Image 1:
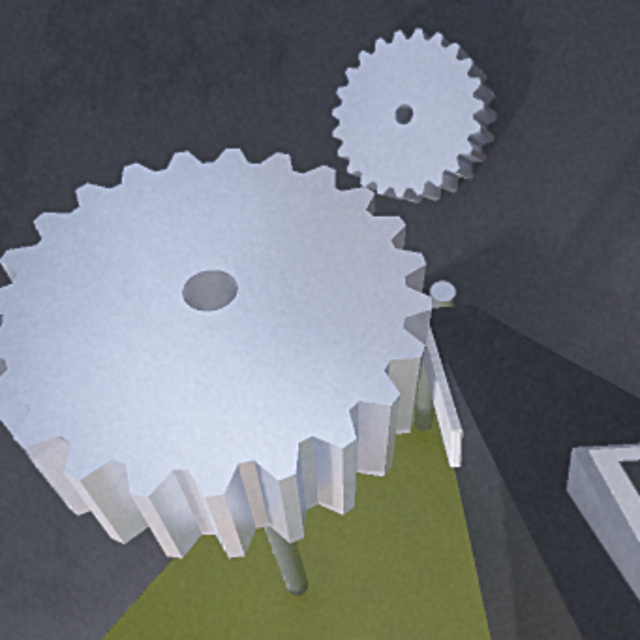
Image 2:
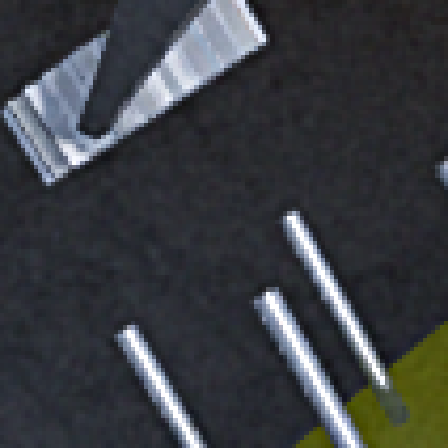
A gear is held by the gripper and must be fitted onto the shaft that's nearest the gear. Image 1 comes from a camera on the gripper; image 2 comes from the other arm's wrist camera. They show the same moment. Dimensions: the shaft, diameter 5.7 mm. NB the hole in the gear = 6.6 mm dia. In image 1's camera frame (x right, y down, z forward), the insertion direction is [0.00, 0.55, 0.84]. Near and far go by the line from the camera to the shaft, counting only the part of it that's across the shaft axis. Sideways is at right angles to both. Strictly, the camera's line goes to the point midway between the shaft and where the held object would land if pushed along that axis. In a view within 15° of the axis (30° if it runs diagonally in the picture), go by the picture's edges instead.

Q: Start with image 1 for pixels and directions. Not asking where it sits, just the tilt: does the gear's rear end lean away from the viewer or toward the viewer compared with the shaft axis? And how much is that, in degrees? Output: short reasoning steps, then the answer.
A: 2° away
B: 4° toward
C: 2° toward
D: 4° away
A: Leading end at (229, 371)
10 mm back along its center line: (219, 326)
If it were straight, that would be at (216, 329)
The difference has a component of 2.7 px away from the viewer
At about 6.38 px/mm, that's 2.7 / 6.38 = 0.4 mm
Its rear end leans asin(0.4 / 10) = 2° that way, so its leading end points toward the viewer
Answer: A

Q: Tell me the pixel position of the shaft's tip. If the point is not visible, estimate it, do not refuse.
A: (268, 495)

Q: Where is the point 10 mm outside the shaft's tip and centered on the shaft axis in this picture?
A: (261, 474)

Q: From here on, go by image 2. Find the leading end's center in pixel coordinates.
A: (155, 114)

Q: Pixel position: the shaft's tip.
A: (264, 294)

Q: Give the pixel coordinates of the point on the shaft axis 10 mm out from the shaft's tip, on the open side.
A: (240, 253)

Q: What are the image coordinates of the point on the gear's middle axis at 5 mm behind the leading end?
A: (142, 93)

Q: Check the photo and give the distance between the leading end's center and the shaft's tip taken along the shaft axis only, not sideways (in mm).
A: 43.6 mm

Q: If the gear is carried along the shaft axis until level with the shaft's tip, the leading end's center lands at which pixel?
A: (259, 297)

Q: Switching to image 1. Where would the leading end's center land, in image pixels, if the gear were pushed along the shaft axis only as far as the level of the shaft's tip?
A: (268, 489)

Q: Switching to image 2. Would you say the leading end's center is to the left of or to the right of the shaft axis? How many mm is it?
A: Left, 1.1 mm

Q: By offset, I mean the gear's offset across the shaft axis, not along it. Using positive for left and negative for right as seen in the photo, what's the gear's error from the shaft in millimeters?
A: +1.1 mm

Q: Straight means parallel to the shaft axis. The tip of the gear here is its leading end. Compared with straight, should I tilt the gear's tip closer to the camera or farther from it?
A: Farther from the camera.

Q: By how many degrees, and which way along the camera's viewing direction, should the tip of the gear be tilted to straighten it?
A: 2° away from the camera
